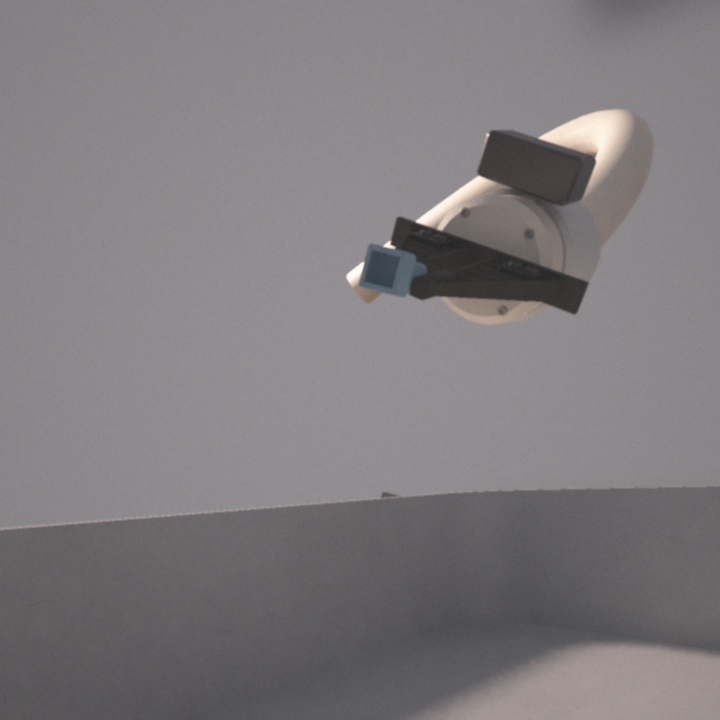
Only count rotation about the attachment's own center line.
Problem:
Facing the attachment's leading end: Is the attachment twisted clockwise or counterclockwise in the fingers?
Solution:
Counterclockwise
